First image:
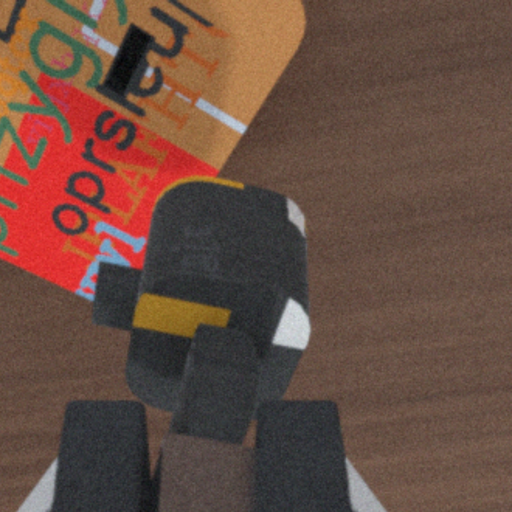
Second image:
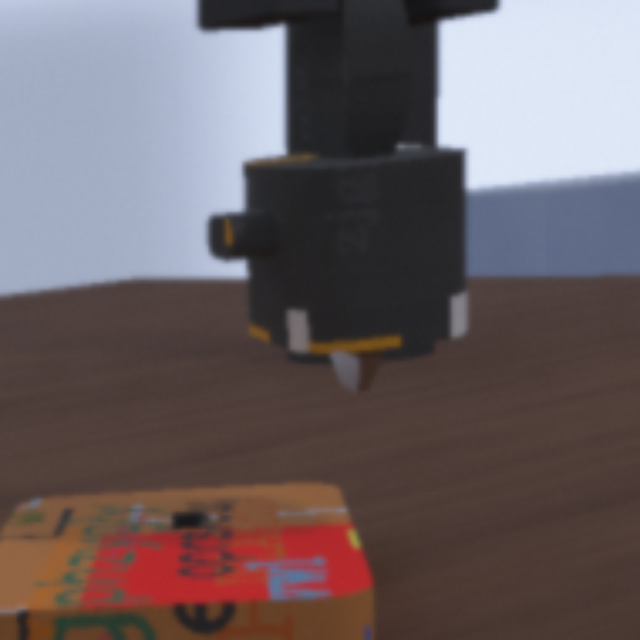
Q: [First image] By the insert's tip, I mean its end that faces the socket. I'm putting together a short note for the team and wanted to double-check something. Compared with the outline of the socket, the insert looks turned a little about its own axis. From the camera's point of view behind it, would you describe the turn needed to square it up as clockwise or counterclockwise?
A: Clockwise
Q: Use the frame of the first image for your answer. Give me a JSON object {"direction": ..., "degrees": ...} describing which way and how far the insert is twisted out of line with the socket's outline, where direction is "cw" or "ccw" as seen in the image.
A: {"direction": "ccw", "degrees": 19}
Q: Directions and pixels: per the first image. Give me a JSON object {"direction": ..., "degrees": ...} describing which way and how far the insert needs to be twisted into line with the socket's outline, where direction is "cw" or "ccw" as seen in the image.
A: {"direction": "cw", "degrees": 19}
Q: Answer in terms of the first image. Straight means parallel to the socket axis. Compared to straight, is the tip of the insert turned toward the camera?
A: Yes
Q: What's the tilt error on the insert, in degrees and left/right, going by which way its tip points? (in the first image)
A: 2° right
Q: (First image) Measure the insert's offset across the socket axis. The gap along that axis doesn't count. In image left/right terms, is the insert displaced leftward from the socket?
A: No
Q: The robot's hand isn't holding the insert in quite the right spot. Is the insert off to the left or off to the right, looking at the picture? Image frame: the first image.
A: It's off to the right.
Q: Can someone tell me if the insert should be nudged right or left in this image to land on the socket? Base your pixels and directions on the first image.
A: It should be nudged left.
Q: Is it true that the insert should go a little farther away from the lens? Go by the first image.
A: No
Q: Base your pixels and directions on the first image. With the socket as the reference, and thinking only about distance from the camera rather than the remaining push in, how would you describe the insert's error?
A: Further from the camera than the target
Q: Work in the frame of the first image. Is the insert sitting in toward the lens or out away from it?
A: out
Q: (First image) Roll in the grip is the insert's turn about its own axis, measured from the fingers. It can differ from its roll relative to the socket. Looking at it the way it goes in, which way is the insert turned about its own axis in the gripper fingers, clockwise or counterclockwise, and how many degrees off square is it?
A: 12° clockwise
